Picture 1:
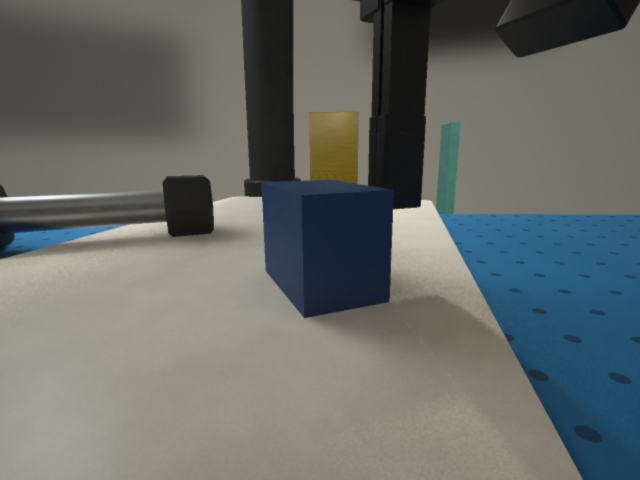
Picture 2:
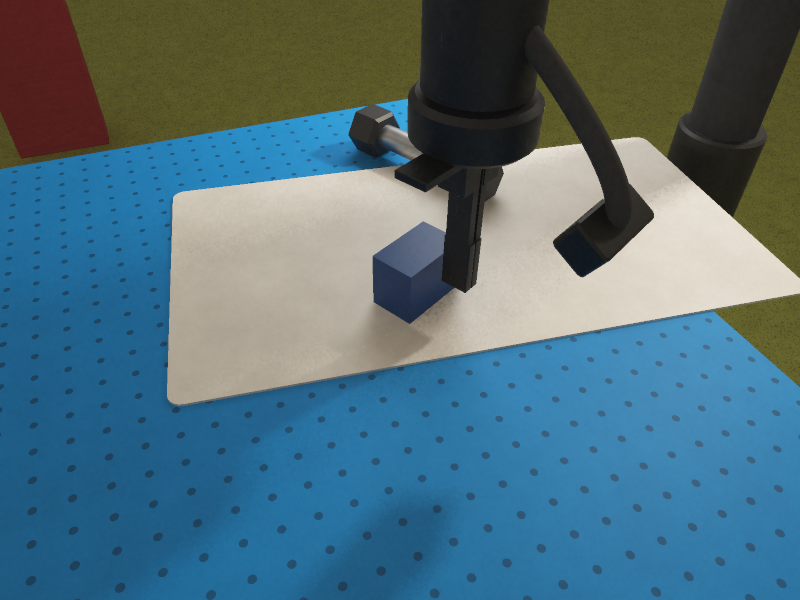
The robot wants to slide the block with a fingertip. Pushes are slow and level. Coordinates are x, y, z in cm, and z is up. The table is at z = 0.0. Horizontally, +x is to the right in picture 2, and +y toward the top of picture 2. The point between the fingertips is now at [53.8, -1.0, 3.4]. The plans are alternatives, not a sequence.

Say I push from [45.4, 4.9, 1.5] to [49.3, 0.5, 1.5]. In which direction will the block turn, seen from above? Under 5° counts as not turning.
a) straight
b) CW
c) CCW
c

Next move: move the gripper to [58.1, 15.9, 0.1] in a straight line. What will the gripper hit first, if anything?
The block

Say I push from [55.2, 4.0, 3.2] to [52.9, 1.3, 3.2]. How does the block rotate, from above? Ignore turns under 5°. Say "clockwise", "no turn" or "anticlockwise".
clockwise
